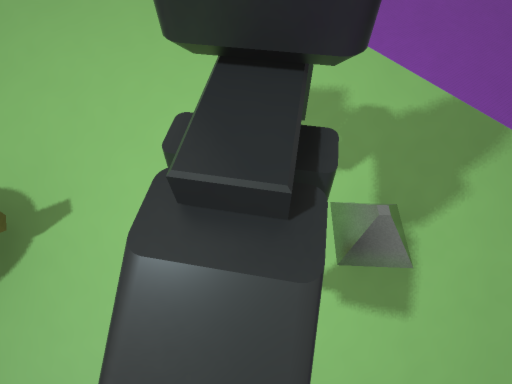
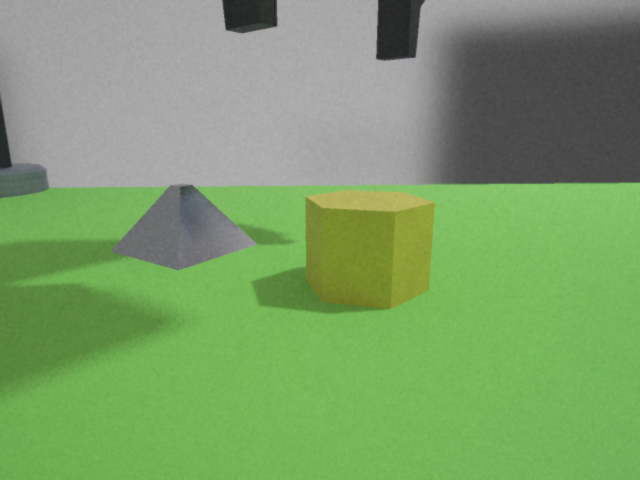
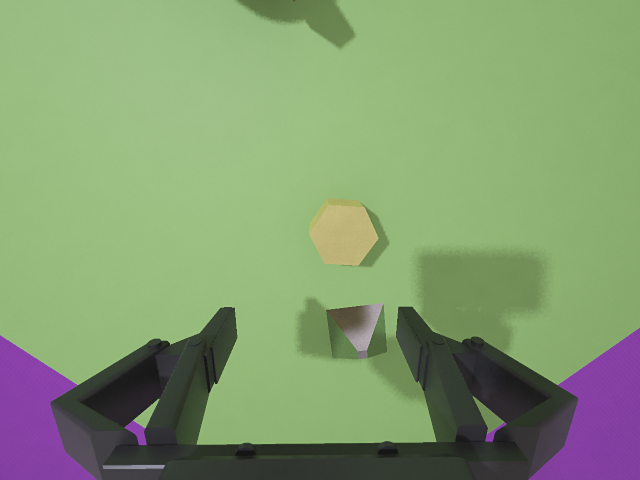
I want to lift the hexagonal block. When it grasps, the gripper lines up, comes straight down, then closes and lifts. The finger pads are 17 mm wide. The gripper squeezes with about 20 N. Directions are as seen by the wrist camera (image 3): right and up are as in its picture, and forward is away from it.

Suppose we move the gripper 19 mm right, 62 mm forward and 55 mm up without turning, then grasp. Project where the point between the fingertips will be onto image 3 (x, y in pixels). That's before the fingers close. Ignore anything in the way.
(344, 220)

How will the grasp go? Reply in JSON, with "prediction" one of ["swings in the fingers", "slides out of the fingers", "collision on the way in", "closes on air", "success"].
{"prediction": "success"}
